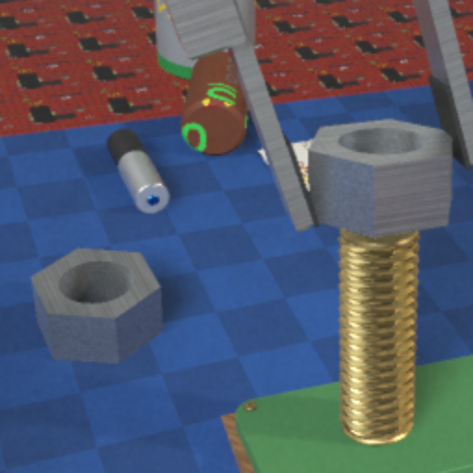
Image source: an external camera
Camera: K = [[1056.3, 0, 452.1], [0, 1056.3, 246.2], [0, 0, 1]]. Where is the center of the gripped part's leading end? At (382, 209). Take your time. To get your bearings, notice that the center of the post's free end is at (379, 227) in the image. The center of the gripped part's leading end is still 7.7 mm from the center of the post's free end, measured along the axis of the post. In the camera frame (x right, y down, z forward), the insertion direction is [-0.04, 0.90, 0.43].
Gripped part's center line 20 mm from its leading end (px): (382, 142)
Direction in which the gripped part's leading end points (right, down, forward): [-0.03, 0.92, 0.38]
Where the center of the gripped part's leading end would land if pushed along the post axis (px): (382, 233)
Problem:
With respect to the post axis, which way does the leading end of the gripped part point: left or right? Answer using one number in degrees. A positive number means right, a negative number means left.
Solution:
1
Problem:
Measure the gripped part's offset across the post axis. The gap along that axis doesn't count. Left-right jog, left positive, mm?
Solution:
0.9 mm
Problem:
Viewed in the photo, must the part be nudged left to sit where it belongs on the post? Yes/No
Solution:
Yes
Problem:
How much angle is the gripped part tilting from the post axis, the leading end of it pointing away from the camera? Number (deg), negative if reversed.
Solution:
-3
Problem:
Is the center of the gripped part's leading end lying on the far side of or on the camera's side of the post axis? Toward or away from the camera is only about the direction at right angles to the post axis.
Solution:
Camera's side
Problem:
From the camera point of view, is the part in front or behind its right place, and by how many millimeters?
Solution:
In front, 4.2 mm
